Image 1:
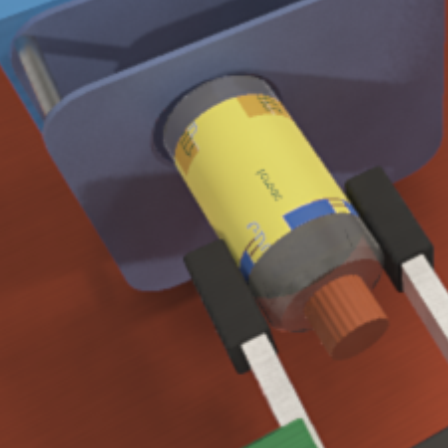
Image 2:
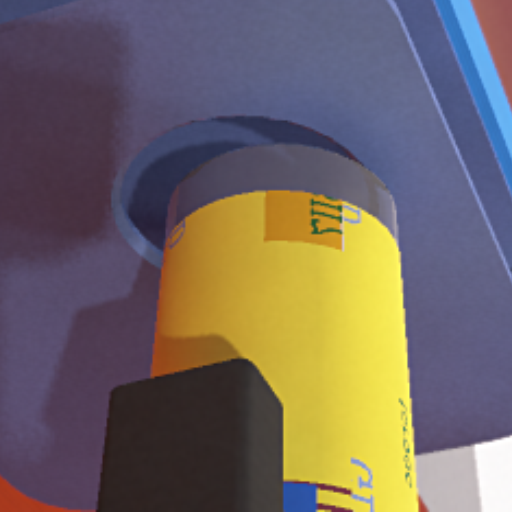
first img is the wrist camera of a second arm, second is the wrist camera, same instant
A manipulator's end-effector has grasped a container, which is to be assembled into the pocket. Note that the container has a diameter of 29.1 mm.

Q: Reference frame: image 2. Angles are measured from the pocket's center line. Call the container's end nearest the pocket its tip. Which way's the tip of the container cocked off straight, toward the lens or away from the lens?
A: Toward
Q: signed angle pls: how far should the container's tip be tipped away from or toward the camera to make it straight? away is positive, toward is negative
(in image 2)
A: +3°
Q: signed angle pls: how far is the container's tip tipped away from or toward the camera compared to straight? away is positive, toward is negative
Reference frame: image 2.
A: -3°
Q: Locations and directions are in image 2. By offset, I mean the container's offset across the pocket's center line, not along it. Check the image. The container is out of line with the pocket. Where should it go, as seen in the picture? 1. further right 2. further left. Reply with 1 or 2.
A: 2
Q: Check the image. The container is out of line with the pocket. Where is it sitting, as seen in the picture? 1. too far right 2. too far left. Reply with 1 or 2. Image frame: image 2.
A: 1
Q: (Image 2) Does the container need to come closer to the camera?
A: No.
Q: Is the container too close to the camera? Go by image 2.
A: Yes.
